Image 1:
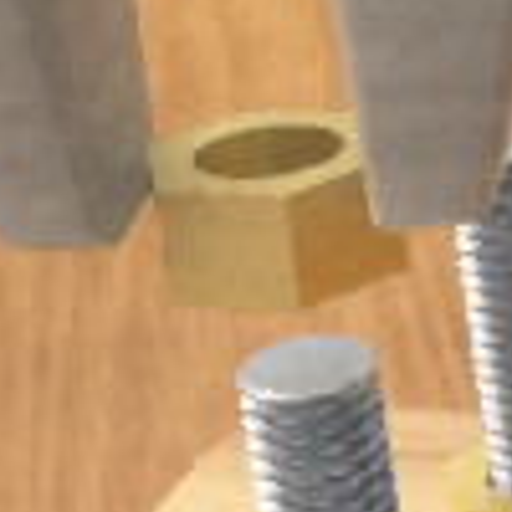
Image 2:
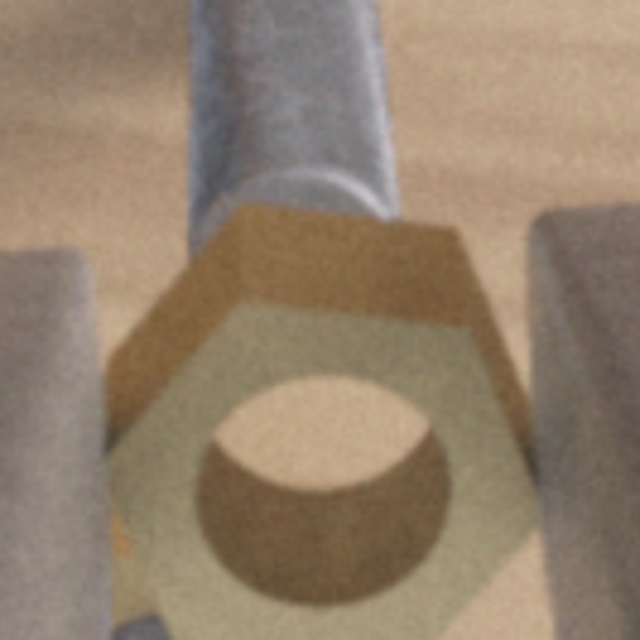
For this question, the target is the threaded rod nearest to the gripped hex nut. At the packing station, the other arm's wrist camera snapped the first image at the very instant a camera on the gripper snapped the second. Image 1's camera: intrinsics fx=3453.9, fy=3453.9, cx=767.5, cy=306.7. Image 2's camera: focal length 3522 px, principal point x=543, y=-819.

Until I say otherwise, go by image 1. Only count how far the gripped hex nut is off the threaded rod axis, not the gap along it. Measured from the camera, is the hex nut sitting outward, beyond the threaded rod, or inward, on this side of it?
Outward
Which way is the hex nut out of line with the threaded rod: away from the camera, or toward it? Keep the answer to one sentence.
It is out of line away from the camera.
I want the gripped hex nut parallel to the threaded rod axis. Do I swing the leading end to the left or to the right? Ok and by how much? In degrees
right, 2 degrees
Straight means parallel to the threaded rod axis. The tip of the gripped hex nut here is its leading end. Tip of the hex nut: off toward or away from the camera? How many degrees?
Toward, 2°
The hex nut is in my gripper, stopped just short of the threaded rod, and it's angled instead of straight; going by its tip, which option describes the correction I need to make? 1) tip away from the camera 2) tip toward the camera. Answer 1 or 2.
1
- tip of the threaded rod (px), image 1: x=305, y=363
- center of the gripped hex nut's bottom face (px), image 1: x=284, y=267
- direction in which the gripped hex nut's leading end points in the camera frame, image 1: [0.07, 0.92, 0.39]
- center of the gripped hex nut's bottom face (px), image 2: x=320, y=379
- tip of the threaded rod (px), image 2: x=296, y=271
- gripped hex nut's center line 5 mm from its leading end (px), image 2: x=322, y=462
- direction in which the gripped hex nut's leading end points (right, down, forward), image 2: [-0.08, -0.21, 0.97]
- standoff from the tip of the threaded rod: 5 mm
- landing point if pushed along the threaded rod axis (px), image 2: x=316, y=304
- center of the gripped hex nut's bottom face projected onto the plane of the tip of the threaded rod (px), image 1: x=299, y=354
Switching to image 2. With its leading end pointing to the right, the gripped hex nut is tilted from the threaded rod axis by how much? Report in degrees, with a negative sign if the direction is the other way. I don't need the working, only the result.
1
